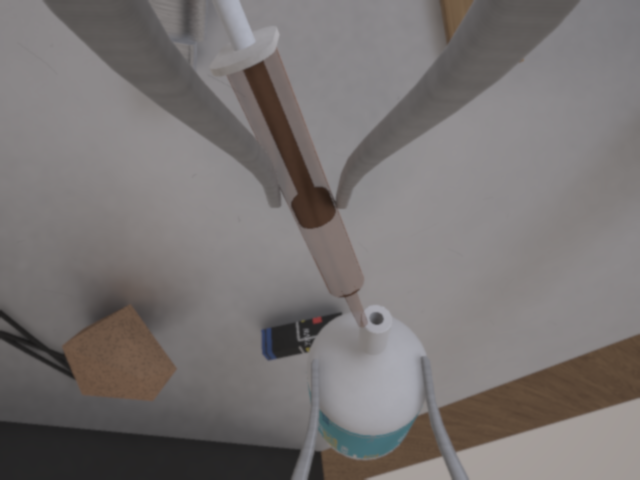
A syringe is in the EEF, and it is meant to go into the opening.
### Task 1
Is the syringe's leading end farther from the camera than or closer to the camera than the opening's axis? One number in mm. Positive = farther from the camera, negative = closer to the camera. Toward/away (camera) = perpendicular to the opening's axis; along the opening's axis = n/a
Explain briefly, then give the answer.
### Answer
Tip at (362, 323), opening at (376, 318)
Gap along the axis ≈ 1.3 mm
Pushed straight in, it lands at (362, 324)
Its miss has a component of 8.8 px closer to the camera
Scale that way ≈ 2.49 px/mm
Offset = 8.8 / 2.49 = 3.5 mm
So: -3.5
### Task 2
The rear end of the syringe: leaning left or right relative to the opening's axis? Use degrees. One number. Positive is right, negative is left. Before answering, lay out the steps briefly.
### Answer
Tip at (362, 323)
50 mm back along its center line: (317, 215)
If it were straight, that would be at (374, 232)
The difference has a component of 61.0 px left
At about 3.71 px/mm, that's 61.0 / 3.71 = 16.4 mm
Its rear end leans asin(16.4 / 50) = 19° that way, so its tip points right
So: -19
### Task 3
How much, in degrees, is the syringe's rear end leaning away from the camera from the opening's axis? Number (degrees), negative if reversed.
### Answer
+7
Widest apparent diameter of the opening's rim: 15 px
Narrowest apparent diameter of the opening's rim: 13 px
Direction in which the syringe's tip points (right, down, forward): [0.32, 0.73, 0.61]
